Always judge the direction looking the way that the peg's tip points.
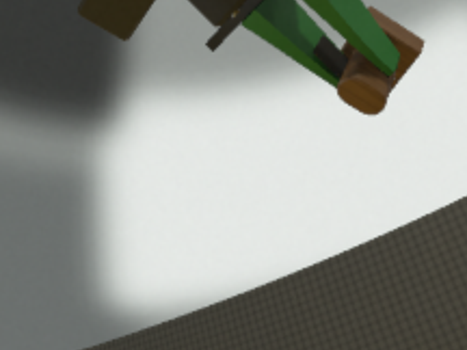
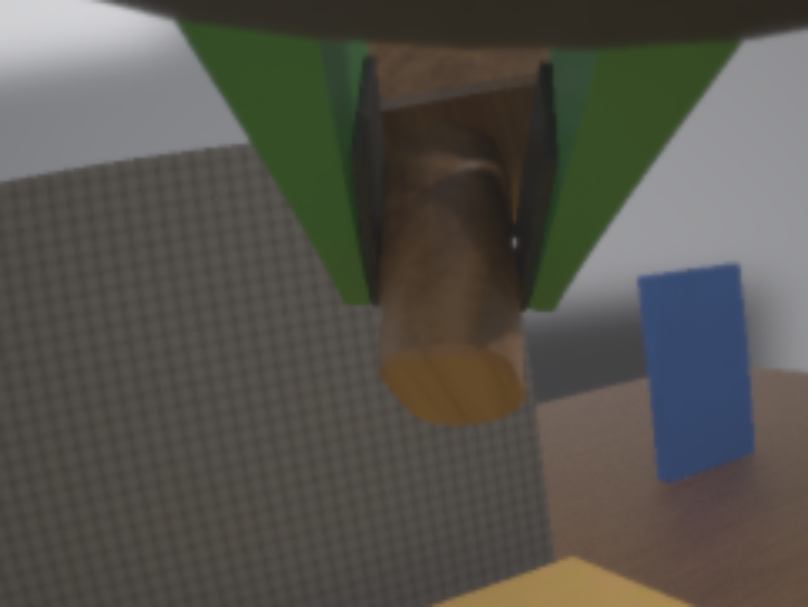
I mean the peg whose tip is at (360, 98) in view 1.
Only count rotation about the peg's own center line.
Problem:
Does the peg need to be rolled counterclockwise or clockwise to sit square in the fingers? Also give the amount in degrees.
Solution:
15° counterclockwise

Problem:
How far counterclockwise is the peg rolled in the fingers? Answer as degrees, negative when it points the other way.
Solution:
-15
